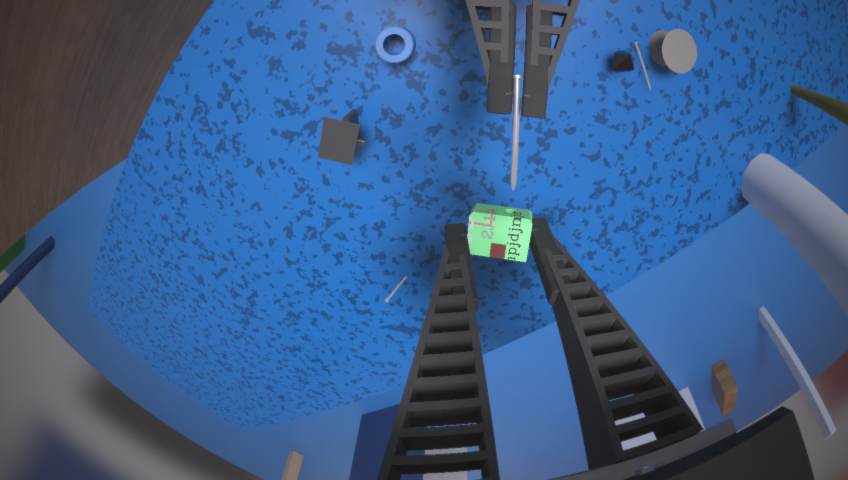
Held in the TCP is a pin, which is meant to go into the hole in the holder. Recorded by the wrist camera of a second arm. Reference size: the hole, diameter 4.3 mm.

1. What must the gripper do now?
Swing the pin's tail end 3° to the right, pivoting on its tip. Shift the pin 0.3 cm further from the camera. Then guide it straight in.

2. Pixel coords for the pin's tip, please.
(512, 191)

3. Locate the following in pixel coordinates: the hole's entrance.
(510, 211)

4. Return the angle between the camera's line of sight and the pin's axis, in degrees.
73°

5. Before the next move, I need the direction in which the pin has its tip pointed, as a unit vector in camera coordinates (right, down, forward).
[0.03, 0.90, 0.43]

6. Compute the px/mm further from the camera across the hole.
0.8

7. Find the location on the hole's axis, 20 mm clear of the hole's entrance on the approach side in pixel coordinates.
(516, 163)

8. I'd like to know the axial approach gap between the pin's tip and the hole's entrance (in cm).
0.9 cm

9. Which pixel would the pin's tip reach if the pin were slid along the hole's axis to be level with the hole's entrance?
(510, 213)
